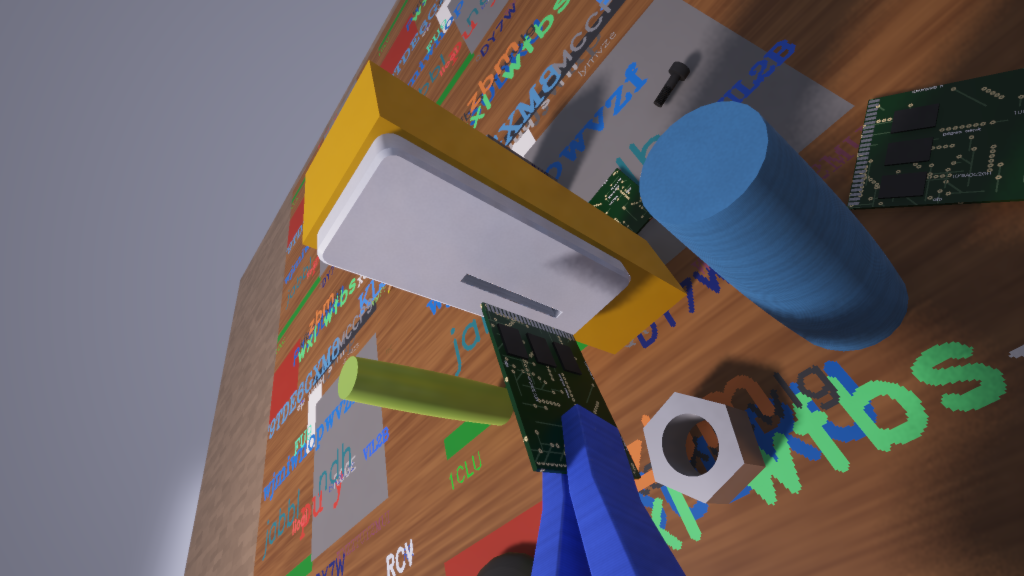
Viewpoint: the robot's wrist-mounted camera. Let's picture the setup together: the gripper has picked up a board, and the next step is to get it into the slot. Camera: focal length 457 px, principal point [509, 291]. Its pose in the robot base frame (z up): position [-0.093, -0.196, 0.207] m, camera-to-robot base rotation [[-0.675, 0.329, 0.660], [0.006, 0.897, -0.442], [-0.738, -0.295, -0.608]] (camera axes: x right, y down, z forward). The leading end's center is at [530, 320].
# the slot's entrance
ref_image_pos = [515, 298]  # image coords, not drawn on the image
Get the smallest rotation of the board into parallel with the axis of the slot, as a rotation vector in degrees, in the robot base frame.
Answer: [0, 0, 0]
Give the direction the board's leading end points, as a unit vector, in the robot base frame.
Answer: [0.39, -0.92, 0.00]
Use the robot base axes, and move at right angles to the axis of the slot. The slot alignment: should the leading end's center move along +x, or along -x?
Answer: -x
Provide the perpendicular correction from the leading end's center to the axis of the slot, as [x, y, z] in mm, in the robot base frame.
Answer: [-0.8, -0.3, 4.7]
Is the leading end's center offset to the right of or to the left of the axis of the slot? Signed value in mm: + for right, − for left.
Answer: 1.9
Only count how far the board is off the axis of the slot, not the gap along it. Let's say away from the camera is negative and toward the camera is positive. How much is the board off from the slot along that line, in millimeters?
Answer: -4.3 mm
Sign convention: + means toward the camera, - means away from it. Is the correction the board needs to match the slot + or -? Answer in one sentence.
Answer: The correction is +.
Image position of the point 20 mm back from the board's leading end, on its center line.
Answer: [546, 361]
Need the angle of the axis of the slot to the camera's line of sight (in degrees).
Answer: 49 degrees
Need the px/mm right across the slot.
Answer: 2.5
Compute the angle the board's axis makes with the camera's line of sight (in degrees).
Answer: 53 degrees
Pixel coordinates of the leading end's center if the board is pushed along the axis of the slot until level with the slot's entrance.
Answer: [522, 302]
